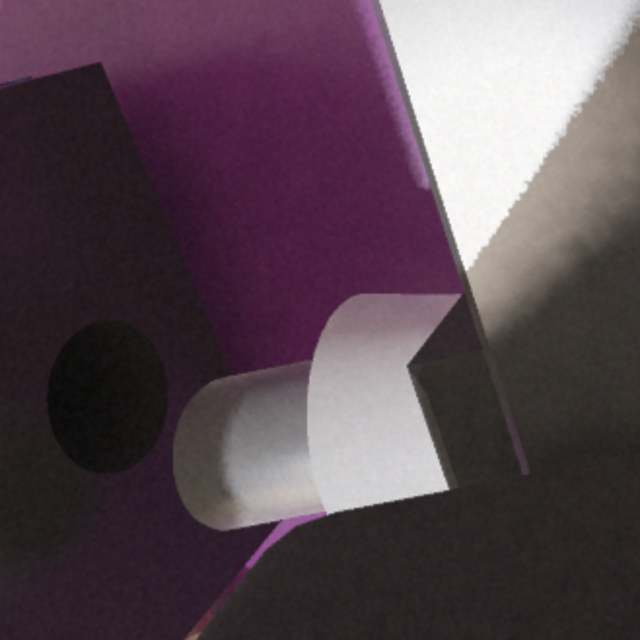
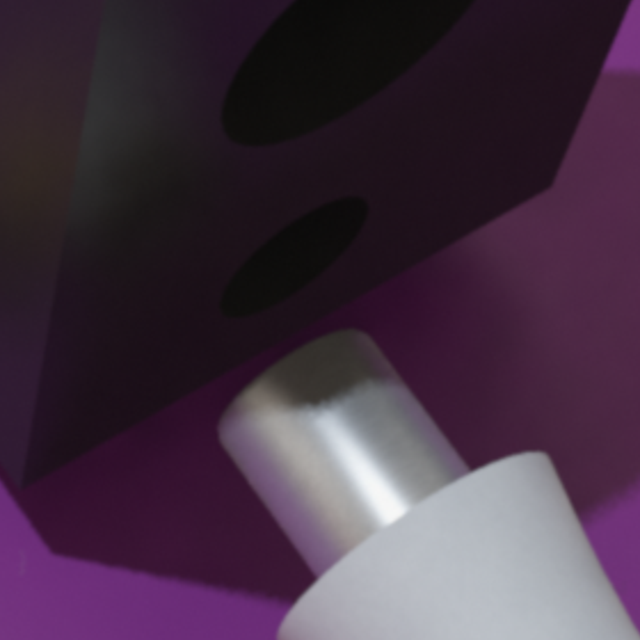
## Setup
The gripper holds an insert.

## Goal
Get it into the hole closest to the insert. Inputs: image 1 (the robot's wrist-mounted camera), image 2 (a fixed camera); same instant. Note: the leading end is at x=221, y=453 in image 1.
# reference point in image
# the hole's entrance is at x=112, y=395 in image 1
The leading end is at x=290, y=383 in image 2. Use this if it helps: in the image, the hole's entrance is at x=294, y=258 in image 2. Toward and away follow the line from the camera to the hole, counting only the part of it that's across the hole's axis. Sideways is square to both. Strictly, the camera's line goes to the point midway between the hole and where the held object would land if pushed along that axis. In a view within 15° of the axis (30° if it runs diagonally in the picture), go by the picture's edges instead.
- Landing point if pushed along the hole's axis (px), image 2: x=219, y=292
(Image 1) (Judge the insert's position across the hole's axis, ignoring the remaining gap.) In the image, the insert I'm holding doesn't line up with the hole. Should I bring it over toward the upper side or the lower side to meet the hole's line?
upper
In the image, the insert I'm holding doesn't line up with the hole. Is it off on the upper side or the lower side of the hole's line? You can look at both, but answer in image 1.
lower
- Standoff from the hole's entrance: 10.4 mm
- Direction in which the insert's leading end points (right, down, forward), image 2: [-0.50, -0.75, 0.44]
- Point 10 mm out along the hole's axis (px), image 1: x=197, y=376
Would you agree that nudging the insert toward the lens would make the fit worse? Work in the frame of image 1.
No
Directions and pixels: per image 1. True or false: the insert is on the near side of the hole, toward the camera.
False
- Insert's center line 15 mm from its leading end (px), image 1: x=355, y=426
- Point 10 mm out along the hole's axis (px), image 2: x=363, y=343
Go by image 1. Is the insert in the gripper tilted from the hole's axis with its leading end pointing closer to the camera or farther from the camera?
Closer
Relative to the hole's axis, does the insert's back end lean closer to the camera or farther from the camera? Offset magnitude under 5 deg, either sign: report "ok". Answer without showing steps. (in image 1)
ok
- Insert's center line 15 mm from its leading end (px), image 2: x=393, y=524
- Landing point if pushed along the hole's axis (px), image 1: x=133, y=472
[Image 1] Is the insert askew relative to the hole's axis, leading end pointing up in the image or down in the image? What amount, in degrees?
1 deg up
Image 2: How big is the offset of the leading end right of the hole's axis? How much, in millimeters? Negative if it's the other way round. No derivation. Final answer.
-7.1
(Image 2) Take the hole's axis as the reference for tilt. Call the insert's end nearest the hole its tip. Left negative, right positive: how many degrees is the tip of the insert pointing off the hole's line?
2°
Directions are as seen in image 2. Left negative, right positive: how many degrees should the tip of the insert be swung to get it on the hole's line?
-2°
